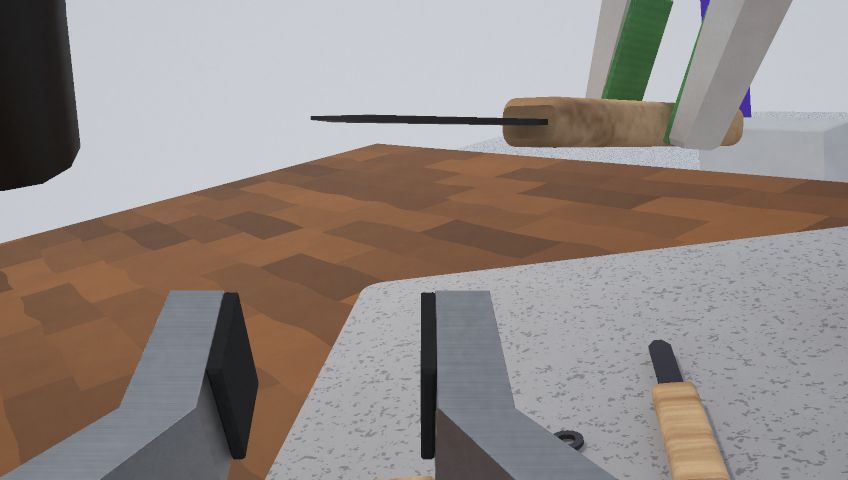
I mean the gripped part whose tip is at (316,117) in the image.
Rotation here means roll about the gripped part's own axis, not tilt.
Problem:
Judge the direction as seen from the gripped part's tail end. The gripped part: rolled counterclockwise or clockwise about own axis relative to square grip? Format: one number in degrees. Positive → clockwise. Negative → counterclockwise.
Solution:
16

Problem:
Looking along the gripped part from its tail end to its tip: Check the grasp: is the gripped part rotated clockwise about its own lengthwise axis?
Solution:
yes
